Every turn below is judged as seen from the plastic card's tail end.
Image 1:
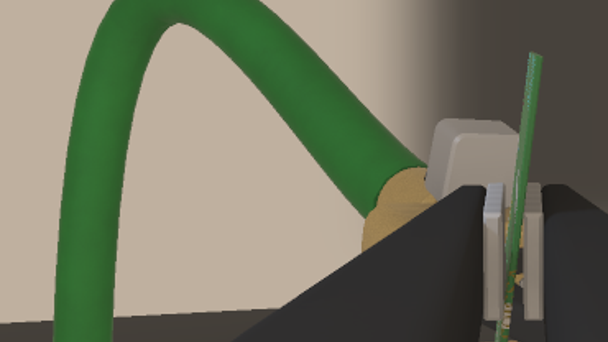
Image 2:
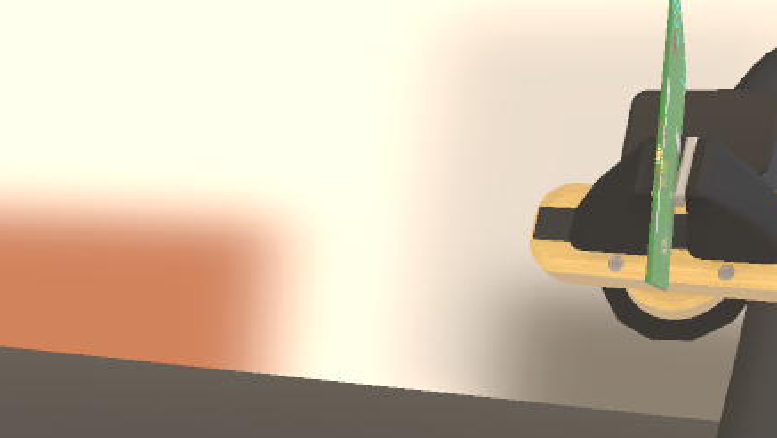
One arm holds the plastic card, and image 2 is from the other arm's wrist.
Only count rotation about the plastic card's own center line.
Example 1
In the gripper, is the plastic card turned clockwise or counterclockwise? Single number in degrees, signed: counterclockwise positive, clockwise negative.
-7
